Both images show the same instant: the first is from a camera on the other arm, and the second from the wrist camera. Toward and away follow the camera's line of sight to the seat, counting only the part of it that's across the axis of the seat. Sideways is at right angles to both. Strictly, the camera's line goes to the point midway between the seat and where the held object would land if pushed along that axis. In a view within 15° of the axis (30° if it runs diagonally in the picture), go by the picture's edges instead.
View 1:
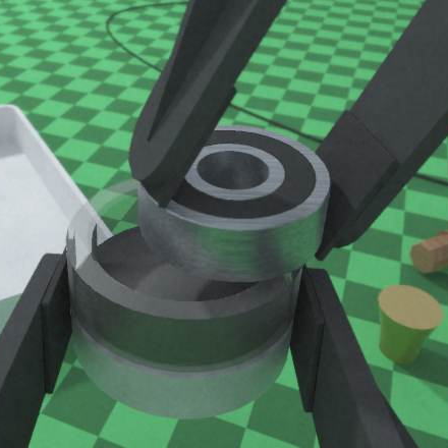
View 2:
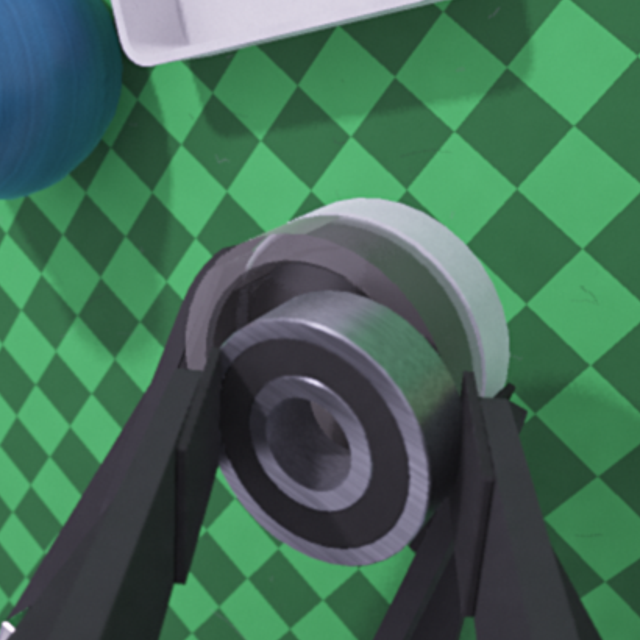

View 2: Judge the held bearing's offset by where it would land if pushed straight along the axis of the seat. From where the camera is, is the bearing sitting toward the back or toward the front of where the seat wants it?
front

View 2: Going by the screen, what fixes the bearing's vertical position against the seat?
Bring it higher

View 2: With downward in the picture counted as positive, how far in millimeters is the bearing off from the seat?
+8.0 mm

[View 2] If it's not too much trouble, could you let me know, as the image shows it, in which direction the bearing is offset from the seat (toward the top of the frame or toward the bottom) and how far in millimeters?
Toward the bottom of the frame, 8.0 mm

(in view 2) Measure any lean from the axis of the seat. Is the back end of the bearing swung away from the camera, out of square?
Yes
